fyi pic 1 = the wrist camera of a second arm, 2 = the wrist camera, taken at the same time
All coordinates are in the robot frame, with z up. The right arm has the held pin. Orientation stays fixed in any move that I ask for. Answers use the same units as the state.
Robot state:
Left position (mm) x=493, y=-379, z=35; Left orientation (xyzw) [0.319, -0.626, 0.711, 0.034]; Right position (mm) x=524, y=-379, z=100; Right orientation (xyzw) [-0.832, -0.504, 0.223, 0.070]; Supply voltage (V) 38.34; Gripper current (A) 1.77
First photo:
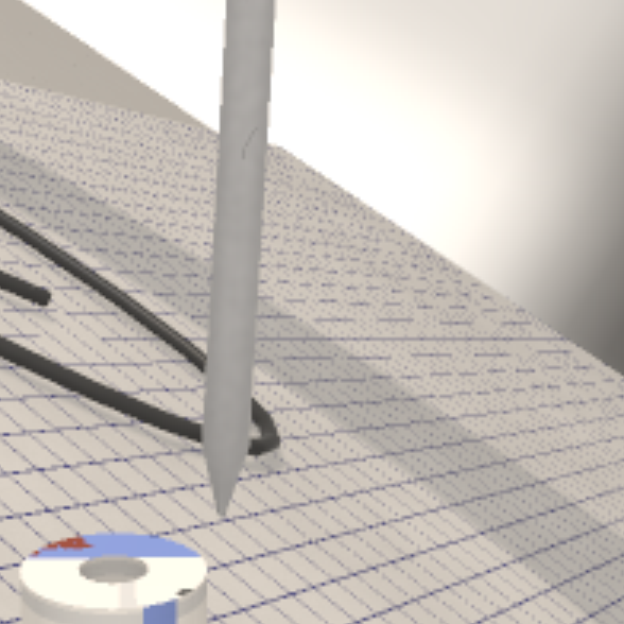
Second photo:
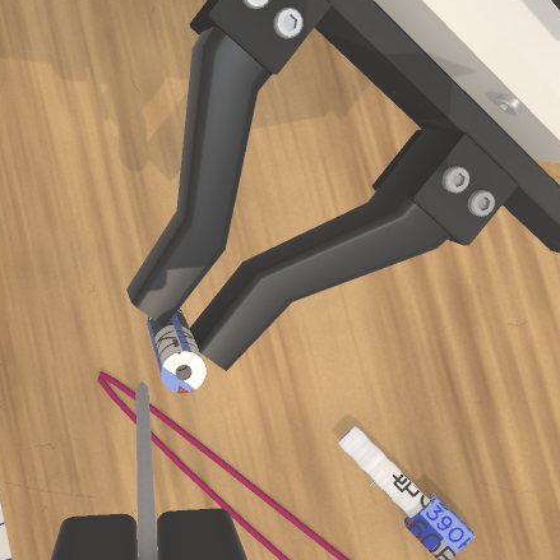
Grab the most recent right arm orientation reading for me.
[-0.832, -0.504, 0.223, 0.070]
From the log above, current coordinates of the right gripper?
x=524, y=-379, z=100
